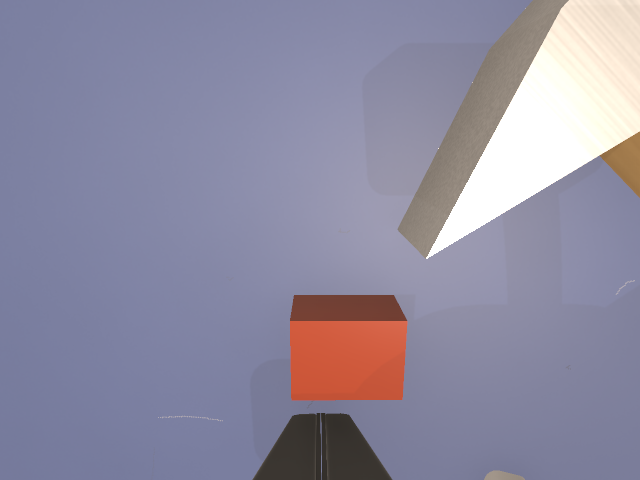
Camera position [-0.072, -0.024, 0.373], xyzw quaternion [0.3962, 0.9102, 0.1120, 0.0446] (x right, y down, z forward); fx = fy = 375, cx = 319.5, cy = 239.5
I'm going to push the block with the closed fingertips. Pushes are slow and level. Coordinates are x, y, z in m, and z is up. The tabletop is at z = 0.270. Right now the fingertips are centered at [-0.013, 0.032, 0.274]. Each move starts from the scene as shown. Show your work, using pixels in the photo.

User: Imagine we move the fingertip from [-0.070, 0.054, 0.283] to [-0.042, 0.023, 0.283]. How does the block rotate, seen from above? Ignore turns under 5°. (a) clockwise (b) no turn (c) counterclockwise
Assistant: Center of mass: [345, 344]
Path: [524, 353] to [370, 353]
The line of the push goes through the center of mass.
That leaves almost no lever to turn it.
Answer: b

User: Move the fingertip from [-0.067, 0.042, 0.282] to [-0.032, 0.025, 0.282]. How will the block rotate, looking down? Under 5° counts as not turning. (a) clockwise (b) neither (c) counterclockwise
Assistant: Center of mass: [345, 344]
Path: [487, 336] to [350, 381]
Looking along the push, its line passes 0.009 m left of the center of mass.
Pushing on the left turns it clockwise.
Answer: a

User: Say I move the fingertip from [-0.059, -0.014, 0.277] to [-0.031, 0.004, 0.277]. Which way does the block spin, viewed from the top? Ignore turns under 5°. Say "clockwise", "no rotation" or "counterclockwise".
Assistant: Center of mass: [345, 344]
Path: [312, 209] to [291, 325]
Looking along the push, its line passes 0.016 m right of the center of mass.
Pushing on the right turns it counterclockwise.
Answer: counterclockwise
